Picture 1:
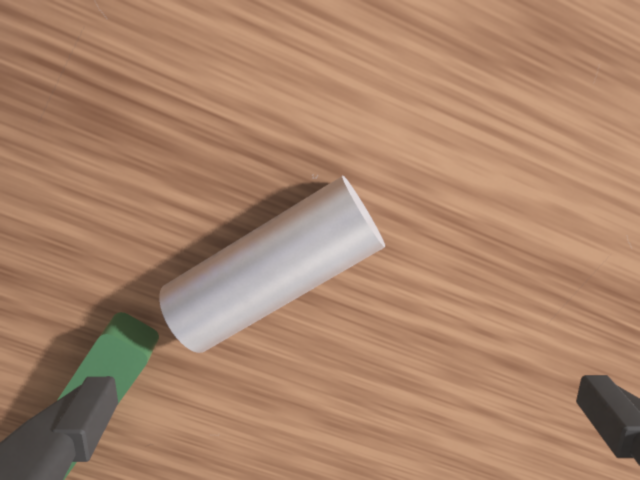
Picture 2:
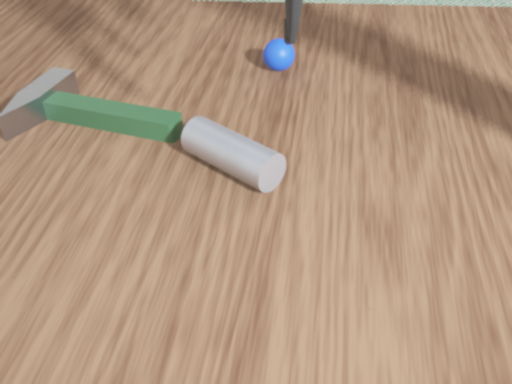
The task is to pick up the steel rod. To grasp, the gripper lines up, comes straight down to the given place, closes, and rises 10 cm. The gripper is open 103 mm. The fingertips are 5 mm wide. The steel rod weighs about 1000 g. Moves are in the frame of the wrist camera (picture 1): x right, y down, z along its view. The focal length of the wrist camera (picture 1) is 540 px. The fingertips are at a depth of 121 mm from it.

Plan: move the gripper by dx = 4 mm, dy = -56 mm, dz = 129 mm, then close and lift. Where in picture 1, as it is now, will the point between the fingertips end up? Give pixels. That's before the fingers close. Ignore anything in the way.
(342, 190)

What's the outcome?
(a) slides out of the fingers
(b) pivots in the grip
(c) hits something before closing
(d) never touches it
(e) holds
a
